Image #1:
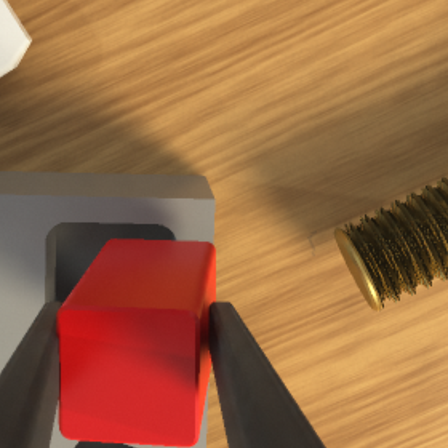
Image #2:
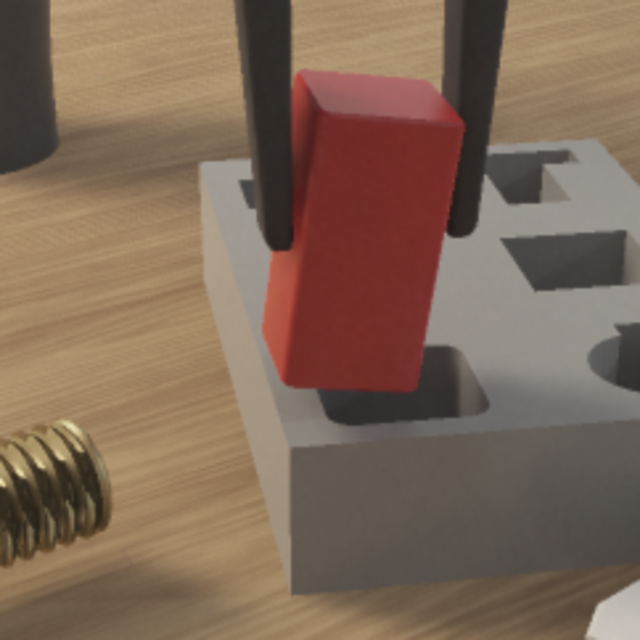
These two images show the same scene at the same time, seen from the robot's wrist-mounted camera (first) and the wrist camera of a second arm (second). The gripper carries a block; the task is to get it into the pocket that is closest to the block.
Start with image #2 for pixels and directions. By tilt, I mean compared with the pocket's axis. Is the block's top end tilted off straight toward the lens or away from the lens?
Away from the lens, 2 degrees.

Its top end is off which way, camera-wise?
Away from the camera.

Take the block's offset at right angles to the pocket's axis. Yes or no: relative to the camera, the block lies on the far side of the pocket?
No

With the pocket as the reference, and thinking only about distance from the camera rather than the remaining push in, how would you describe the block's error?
Closer to the camera than the target

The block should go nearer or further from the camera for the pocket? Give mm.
Further, 2 mm.

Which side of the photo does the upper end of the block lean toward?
The right.

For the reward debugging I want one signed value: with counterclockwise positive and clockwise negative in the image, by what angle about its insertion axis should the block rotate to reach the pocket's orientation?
-2°

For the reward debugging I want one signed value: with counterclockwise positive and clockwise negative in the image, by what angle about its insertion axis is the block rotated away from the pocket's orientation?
2°

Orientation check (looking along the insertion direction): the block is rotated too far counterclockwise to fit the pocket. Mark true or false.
True

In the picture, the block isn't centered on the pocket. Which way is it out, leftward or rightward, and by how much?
Leftward, 10 mm

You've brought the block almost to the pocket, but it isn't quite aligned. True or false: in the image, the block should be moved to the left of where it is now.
False
